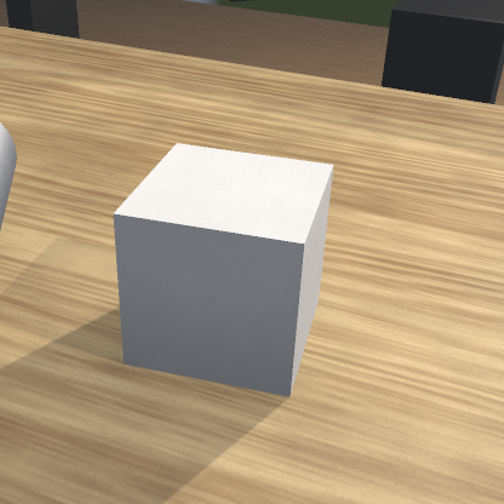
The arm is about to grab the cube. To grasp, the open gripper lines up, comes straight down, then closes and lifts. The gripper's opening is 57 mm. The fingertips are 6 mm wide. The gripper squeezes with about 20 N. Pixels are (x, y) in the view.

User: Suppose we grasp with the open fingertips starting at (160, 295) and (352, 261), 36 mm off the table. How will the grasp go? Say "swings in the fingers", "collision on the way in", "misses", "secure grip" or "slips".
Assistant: slips
